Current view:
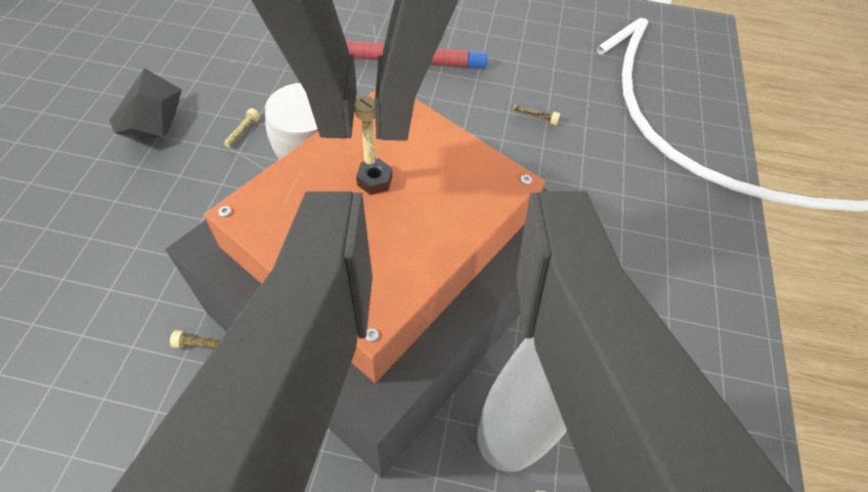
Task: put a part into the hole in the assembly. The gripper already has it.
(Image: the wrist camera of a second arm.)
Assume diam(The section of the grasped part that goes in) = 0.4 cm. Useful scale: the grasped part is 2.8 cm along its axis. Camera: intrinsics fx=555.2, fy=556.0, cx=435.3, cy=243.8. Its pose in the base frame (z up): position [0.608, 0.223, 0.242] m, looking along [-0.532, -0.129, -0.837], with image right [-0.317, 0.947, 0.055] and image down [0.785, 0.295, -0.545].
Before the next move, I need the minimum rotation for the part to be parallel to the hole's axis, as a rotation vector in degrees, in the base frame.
[1, -2, 0]
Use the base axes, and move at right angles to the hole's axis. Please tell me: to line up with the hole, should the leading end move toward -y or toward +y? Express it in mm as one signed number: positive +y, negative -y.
2
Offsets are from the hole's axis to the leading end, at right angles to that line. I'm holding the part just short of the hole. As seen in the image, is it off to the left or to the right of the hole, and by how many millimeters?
To the left, 1 mm
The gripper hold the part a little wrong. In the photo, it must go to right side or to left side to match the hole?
Right side
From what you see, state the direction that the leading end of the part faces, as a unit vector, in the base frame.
[-0.03, -0.01, -1.00]
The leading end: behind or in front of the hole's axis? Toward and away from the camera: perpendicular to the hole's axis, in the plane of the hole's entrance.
behind
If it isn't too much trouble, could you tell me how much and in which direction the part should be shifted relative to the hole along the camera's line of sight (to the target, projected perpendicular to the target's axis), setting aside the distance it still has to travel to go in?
1 mm toward the camera
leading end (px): (369, 160)
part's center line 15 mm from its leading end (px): (368, 131)
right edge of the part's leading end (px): (375, 159)
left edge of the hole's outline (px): (367, 172)
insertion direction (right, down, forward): [-0.06, 0.54, 0.84]
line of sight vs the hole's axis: 40 degrees
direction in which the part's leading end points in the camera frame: [-0.06, 0.52, 0.85]
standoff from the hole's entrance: 5 mm
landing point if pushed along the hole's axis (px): (370, 169)
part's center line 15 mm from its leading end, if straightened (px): (368, 130)
